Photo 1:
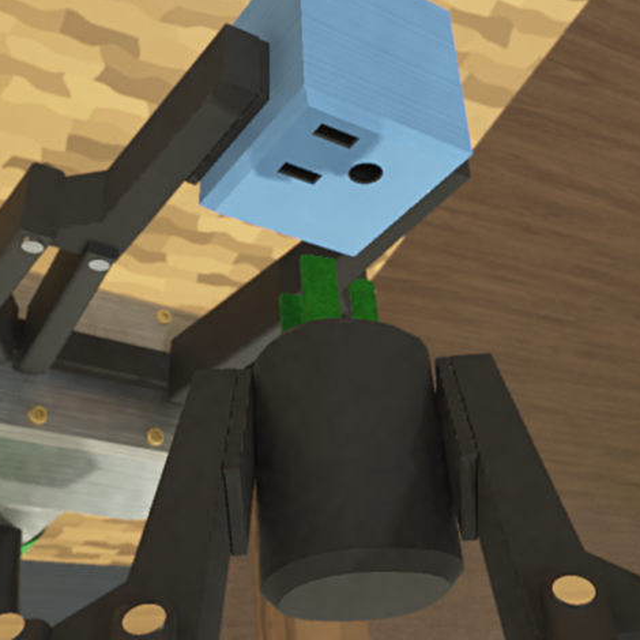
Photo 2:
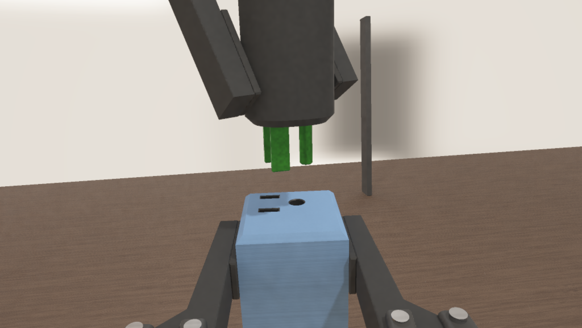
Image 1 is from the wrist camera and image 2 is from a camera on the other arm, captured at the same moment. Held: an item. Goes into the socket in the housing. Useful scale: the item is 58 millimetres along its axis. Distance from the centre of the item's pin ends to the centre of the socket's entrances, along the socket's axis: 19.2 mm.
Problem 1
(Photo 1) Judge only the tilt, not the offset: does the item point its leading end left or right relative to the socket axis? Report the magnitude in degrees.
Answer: 2.3 degrees left

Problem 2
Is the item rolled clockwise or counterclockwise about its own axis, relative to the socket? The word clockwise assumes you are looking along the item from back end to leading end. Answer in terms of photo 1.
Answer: Counterclockwise

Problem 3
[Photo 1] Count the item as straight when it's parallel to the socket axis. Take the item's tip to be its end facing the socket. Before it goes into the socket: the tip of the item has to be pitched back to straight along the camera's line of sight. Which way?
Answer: Toward the lens

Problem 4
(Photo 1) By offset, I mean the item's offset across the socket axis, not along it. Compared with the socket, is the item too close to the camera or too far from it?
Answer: Too far

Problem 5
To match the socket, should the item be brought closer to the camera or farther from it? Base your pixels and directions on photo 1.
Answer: Closer

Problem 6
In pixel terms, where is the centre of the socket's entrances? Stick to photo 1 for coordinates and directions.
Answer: [340, 164]

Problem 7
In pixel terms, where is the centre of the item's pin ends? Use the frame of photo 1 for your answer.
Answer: [332, 280]

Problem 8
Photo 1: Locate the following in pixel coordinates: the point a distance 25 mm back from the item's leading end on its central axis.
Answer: [344, 399]

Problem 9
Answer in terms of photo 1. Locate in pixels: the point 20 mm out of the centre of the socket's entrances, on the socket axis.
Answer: [345, 251]

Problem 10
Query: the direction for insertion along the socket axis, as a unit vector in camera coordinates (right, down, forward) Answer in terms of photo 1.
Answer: [-0.06, -0.82, 0.56]

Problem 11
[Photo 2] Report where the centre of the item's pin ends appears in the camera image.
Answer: [290, 165]

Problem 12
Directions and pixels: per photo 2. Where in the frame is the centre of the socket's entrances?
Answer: [282, 202]

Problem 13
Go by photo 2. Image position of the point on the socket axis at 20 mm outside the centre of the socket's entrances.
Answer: [280, 155]

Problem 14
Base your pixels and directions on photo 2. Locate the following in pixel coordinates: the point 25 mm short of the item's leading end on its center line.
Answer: [288, 95]

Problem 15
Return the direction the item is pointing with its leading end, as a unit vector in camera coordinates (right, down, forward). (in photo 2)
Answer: [0.03, 0.97, 0.25]

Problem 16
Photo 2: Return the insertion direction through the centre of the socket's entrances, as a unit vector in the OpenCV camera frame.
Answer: [0.04, 0.95, 0.31]

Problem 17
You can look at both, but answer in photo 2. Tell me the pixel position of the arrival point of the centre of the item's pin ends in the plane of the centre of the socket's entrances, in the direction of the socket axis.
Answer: [292, 213]

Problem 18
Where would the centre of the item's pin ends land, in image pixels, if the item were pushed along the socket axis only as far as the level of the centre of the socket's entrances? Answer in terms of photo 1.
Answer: [327, 198]
